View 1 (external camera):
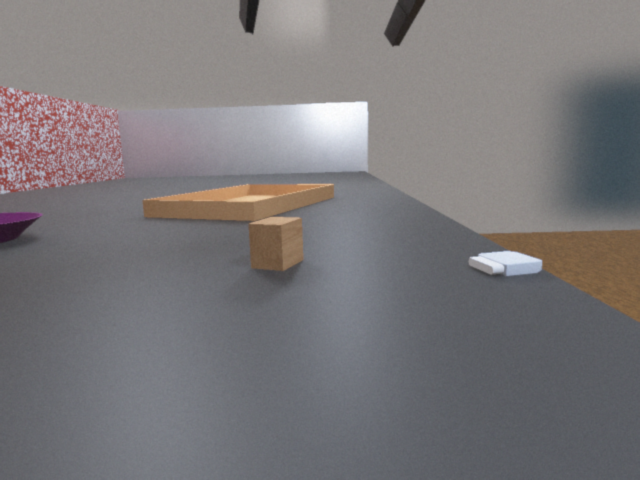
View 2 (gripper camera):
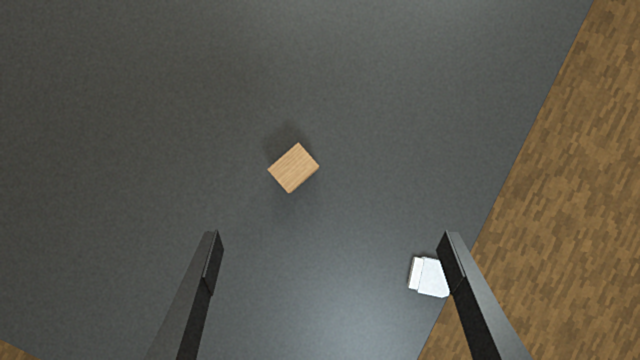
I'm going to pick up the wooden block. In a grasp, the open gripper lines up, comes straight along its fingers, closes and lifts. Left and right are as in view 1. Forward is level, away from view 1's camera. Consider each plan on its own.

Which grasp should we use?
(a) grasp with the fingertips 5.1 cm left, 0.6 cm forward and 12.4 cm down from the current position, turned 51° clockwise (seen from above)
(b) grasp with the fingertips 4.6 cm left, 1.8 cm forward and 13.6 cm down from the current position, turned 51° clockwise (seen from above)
(b)

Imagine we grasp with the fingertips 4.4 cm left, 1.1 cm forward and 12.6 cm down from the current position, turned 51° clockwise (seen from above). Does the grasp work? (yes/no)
no

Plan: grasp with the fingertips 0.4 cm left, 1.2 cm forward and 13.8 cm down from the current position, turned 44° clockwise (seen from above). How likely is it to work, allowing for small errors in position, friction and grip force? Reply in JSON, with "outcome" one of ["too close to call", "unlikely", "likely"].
{"outcome": "unlikely"}

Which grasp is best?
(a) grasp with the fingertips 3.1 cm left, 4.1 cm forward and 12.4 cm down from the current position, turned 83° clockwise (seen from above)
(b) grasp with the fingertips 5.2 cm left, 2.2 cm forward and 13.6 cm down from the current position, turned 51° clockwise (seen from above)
(b)

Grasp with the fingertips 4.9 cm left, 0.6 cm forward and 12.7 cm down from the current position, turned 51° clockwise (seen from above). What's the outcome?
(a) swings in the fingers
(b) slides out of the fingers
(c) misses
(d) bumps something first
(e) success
c

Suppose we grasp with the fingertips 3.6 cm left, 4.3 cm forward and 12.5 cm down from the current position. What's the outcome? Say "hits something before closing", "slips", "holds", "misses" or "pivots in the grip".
slips

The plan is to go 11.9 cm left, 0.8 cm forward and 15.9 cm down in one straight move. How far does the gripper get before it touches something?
About 15.4 cm

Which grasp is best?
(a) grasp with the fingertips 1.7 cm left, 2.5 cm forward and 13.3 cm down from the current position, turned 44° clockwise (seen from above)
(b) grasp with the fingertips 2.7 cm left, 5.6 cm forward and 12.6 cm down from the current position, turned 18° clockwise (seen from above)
(a)

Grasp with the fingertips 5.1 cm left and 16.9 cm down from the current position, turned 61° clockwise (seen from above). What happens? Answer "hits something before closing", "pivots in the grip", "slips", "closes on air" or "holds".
hits something before closing
